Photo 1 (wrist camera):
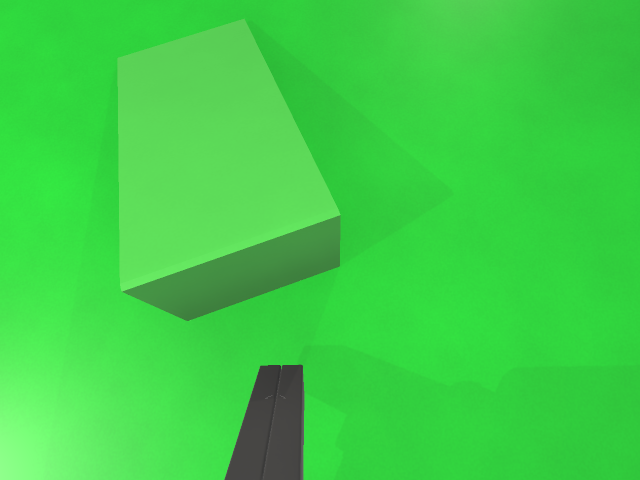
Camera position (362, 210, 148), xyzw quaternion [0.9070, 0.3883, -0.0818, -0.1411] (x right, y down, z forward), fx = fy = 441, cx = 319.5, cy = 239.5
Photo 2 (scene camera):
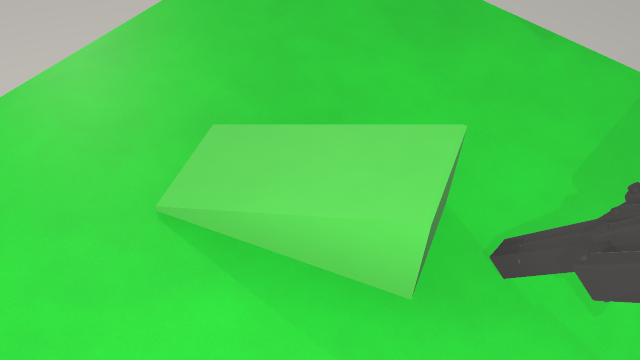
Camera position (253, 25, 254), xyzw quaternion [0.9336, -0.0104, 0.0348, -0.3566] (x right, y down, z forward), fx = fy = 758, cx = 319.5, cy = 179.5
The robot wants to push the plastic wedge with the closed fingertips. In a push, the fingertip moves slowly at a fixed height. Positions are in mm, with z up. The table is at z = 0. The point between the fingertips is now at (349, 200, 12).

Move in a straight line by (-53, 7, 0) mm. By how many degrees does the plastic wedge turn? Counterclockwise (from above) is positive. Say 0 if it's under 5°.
-17

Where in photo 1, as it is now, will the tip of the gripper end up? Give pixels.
(191, 244)
